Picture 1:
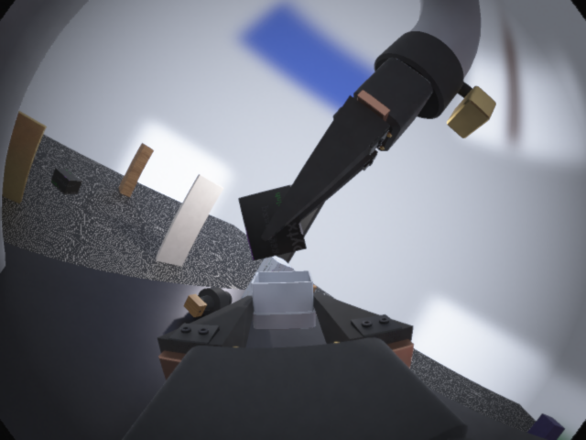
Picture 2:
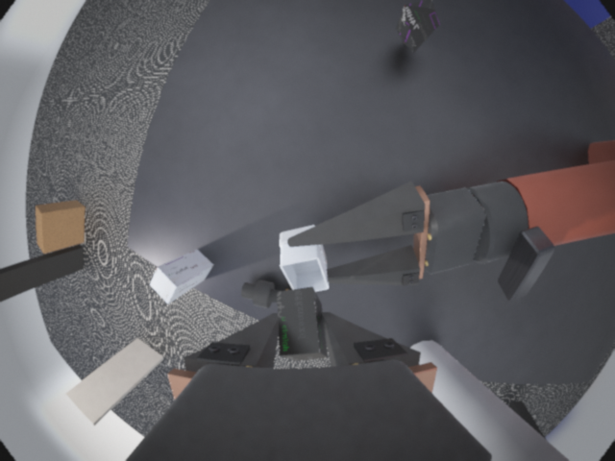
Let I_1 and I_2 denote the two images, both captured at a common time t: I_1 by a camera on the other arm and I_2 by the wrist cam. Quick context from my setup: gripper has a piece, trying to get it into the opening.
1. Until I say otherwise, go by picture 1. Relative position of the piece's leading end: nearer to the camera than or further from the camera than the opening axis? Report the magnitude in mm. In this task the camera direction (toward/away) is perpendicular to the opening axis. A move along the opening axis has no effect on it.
further, 5 mm
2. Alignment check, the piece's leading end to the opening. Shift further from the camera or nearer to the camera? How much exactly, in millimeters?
nearer, 5 mm
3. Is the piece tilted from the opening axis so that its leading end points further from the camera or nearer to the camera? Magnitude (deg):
nearer, 1°
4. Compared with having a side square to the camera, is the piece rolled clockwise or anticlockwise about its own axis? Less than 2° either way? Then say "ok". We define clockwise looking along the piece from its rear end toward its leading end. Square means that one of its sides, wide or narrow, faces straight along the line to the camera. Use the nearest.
clockwise
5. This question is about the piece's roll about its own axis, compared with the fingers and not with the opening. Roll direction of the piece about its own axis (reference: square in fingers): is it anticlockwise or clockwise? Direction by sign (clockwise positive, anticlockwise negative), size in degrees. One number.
-13
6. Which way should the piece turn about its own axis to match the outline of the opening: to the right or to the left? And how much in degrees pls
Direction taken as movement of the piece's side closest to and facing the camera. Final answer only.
right, 2°
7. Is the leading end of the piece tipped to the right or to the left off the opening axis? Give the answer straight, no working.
right
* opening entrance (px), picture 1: x=282, y=276
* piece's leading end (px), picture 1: x=281, y=251
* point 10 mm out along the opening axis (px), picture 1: x=282, y=264
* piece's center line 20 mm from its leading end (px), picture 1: x=275, y=227
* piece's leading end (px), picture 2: x=301, y=298
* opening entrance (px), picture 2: x=306, y=278
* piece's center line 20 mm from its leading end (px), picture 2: x=303, y=321
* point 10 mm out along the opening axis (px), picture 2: x=306, y=287
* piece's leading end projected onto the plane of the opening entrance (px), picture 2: x=300, y=279
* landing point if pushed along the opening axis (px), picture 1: x=282, y=275
